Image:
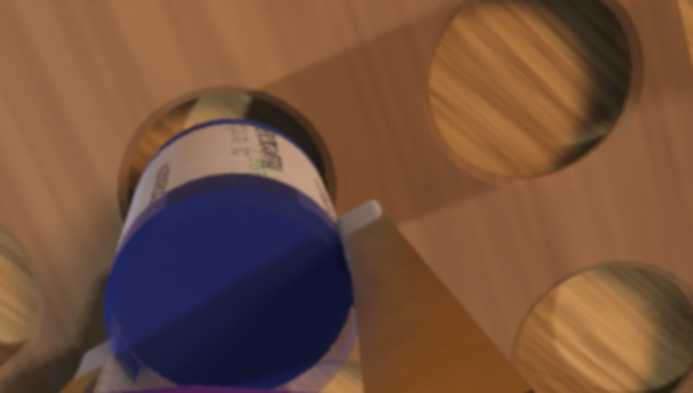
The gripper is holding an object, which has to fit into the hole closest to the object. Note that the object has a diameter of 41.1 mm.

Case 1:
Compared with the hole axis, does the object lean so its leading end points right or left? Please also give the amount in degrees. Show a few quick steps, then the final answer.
Leading end at [230, 207]
30 mm back along its center line: [233, 264]
If it were straight, that would be at [226, 266]
The difference has a component of 6.5 px right
At about 5.53 px/mm, that's 6.5 / 5.53 = 1.2 mm
Its rear end leans asin(1.2 / 30) = 2° that way, so its leading end points left
Answer: left, 2°
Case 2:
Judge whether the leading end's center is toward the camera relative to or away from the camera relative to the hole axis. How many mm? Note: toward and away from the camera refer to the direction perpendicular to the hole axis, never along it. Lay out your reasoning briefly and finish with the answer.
Leading end at [230, 207], hole at [227, 193]
Gap along the axis ≈ 5.6 mm
Pushed straight in, it lands at [231, 198]
Its miss has a component of 4.8 px away from the camera
Scale that way ≈ 4.18 px/mm
Offset = 4.8 / 4.18 = 1.1 mm
Answer: away, 1.1 mm
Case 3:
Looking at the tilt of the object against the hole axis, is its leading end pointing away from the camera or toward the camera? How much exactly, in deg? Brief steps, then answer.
Leading end at [230, 207]
30 mm back along its center line: [233, 264]
If it were straight, that would be at [226, 266]
The difference has a component of 2.3 px toward the camera
At about 5.08 px/mm, that's 2.3 / 5.08 = 0.5 mm
Its rear end leans asin(0.5 / 30) = 1° that way, so its leading end points away from the camera
Answer: away, 1°
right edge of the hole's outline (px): [327, 201]
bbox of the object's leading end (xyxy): [145, 125, 314, 284]
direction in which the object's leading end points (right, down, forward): [-0.08, -0.24, 0.97]
